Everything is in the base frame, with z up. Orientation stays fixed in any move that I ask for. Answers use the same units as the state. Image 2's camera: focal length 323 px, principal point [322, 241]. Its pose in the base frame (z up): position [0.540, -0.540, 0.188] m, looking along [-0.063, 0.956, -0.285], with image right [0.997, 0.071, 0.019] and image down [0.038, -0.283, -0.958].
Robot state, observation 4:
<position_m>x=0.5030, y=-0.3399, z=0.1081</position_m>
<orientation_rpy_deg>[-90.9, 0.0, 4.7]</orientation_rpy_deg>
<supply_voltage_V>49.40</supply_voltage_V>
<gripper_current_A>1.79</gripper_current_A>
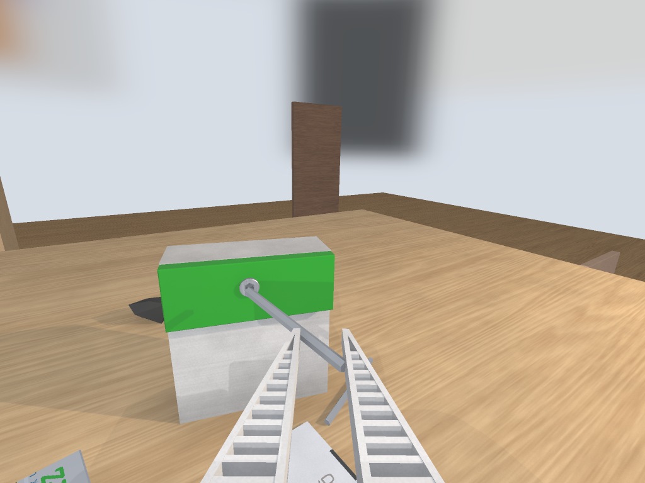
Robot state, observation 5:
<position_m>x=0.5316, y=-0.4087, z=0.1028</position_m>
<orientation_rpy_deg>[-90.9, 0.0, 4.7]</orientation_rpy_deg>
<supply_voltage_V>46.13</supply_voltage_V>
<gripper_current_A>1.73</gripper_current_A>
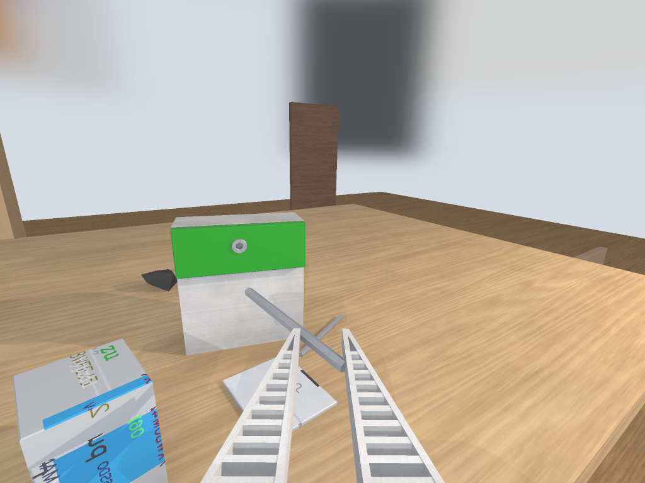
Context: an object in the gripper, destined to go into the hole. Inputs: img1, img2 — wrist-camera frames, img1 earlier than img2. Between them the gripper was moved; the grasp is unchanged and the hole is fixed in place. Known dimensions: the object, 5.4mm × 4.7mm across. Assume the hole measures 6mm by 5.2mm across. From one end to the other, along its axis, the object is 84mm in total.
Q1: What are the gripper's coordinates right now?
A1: x=0.5316, y=-0.4087, z=0.1028
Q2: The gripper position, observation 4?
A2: x=0.5030, y=-0.3399, z=0.1081
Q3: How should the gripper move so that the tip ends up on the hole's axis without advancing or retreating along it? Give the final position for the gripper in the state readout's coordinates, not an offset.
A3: x=0.5322, y=-0.4085, z=0.1034
